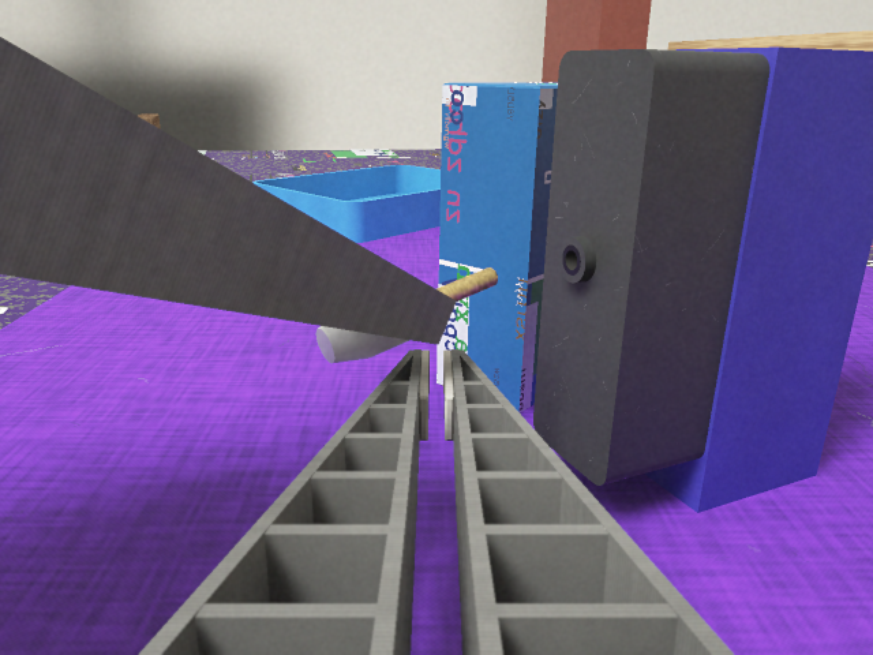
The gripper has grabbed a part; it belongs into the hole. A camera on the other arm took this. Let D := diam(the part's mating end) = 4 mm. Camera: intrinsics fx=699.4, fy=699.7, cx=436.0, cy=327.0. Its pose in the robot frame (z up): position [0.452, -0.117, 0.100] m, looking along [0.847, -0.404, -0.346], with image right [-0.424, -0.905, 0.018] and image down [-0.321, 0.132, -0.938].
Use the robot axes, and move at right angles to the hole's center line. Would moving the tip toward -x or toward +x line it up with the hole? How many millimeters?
3.0 mm -x

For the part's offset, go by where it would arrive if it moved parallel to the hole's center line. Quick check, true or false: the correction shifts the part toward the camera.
True

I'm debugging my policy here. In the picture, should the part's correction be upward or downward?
Upward

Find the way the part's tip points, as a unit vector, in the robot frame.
[0.16, -0.97, 0.19]

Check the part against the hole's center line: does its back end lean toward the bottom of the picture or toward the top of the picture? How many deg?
13° down

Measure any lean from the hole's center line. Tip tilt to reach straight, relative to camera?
6° toward the camera.

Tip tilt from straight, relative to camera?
6° away from the camera.

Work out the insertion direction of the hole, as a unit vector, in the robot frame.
[0.00, -1.00, 0.00]

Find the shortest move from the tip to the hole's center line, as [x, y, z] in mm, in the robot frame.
[-3.0, 0.0, 2.4]

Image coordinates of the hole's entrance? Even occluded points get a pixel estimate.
(571, 260)

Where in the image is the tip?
(493, 275)

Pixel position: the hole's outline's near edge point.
(577, 259)

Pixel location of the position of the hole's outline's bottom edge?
(572, 270)

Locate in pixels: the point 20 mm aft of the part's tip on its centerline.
(414, 308)

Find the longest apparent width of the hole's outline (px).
20

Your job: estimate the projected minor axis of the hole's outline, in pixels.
12

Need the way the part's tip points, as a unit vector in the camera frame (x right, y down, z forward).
[0.81, -0.36, 0.46]

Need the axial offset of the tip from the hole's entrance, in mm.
17.3

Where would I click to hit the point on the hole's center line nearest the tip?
(501, 268)

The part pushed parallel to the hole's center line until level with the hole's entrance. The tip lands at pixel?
(562, 267)
